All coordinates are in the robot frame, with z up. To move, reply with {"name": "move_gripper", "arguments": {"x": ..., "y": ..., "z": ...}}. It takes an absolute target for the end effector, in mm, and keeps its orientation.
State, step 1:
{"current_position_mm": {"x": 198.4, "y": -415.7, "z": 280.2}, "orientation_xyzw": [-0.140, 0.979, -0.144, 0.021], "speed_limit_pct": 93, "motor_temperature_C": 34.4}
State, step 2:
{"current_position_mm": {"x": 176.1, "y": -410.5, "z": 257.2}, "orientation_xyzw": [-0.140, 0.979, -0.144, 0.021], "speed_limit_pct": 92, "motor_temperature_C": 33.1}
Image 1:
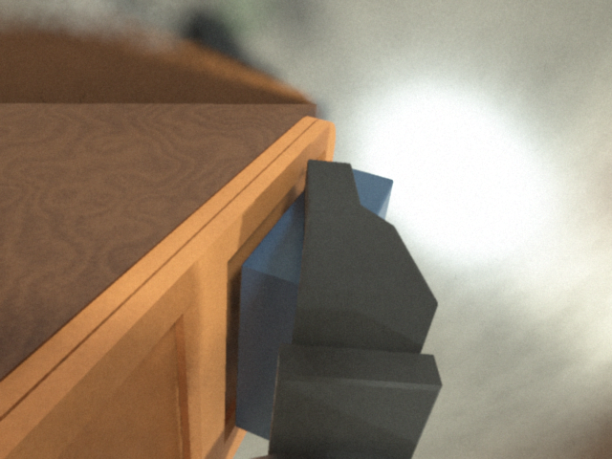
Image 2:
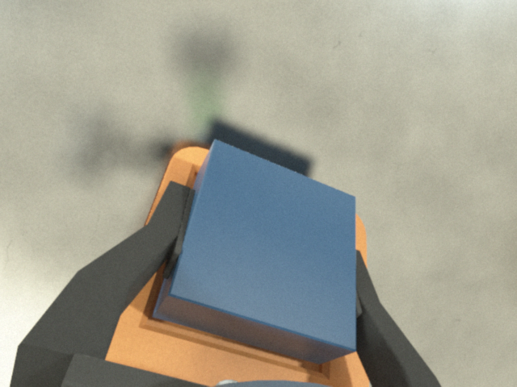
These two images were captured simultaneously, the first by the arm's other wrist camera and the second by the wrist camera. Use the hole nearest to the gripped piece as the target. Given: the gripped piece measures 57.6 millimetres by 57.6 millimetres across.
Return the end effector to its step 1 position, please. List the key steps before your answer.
Now at {"x": 176.1, "y": -410.5, "z": 257.2}
Move by {"x": 22.3, "y": -5.2, "z": 23.0}
x: 176.1 + 22.3 = 198.4
y: -410.5 - 5.2 = -415.7
z: 257.2 + 23.0 = 280.2
=> {"name": "move_gripper", "arguments": {"x": 198.4, "y": -415.7, "z": 280.2}}
